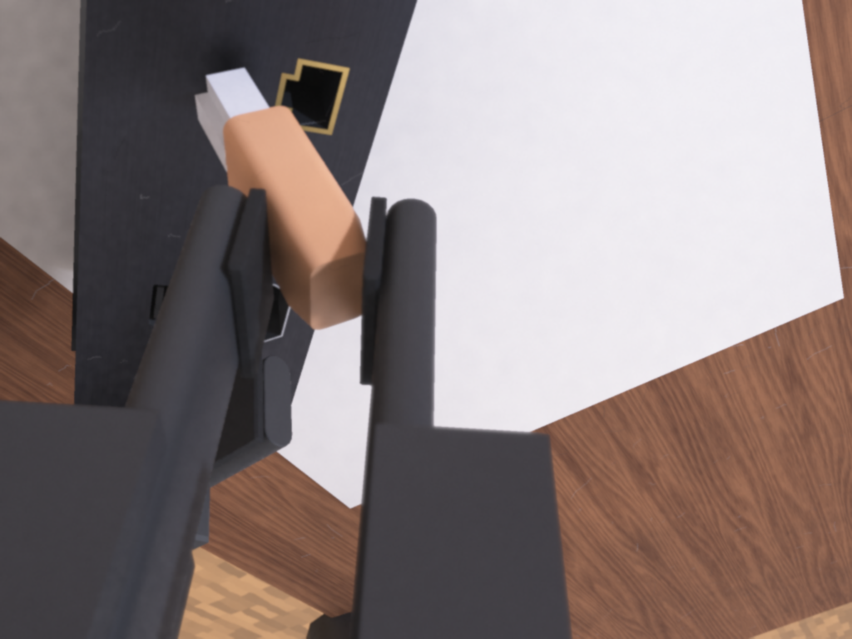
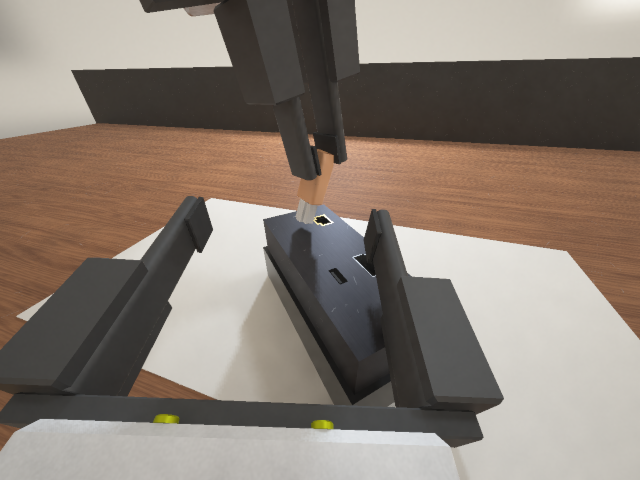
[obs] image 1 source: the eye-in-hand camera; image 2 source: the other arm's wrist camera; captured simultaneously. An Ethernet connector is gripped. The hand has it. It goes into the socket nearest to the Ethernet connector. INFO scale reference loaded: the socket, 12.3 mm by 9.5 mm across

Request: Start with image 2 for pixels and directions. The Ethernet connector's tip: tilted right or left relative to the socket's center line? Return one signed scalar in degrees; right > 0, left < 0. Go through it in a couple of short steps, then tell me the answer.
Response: Tip at (304, 220)
30 mm back along its center line: (315, 178)
If it were straight, that would be at (301, 178)
The difference has a component of 13.1 px right
At about 1.56 px/mm, that's 13.1 / 1.56 = 8.4 mm
Its rear end leans asin(8.4 / 30) = 16° that way, so its tip points left
Answer: -16

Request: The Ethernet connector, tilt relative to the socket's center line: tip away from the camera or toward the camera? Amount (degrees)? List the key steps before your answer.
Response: If it were straight, the Ethernet connector would be seen about 61° from end-on
It's seen about 69° from end-on
Its rear end leans 69 - 61 = 8° away from the camera, so its tip points toward the camera
Answer: Toward, 8°

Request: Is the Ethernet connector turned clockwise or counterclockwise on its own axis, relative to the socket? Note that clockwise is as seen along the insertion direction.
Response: Counterclockwise

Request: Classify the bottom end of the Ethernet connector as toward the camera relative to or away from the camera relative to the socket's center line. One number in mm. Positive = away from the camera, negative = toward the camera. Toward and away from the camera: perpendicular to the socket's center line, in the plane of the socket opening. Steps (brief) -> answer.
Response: Image 2: tip at (304, 220), socket at (323, 220)
Image 1: tip at (227, 99), socket at (315, 98)
Let g be the gap along the axis, d the offset away from image 2's camera, and s the offset to the right in image 2
s ≈ -13.8 mm
In image 2 it looks 0.0 mm out along the axis: 0.87 g + 0.49 d + 0.02 s = 0.0
In image 1 it looks -1.7 mm out along the axis: 0.54 g - 0.59 d + 0.61 s = -1.7
Solving: g = 4.4 mm, d = -7.3 mm
Answer: -7.3
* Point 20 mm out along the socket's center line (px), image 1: (326, 164)
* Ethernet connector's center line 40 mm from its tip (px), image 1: (319, 256)
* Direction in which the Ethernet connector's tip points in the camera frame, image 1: [-0.46, -0.71, 0.53]
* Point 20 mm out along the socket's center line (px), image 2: (323, 194)
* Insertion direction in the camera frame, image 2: [0.01, 0.83, 0.56]
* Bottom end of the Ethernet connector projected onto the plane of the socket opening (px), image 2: (304, 225)
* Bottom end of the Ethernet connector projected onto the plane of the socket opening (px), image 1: (227, 86)

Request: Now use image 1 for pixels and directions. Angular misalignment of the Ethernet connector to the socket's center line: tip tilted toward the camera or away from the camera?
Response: Toward

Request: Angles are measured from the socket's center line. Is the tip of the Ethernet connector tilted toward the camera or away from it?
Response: toward
